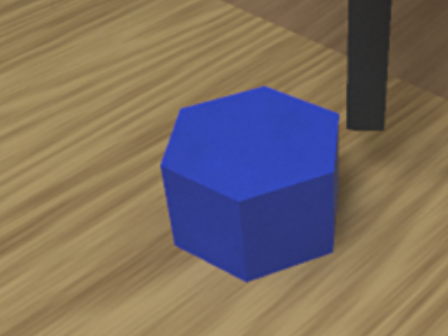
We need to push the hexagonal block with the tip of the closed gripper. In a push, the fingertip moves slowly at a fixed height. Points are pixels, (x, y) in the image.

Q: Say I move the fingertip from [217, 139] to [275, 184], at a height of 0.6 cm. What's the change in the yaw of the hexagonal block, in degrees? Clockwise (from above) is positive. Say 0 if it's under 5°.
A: 28
